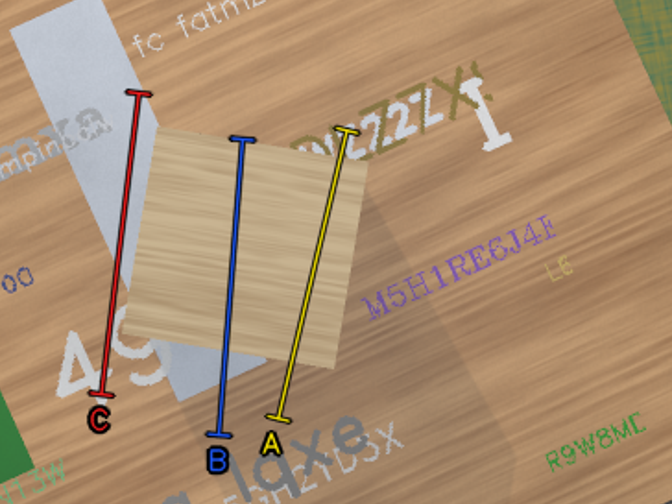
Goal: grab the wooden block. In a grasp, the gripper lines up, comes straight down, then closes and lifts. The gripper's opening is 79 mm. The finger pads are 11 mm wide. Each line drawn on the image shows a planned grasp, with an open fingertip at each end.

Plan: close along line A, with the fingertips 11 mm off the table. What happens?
It's held firmly, and lifts cleanly.
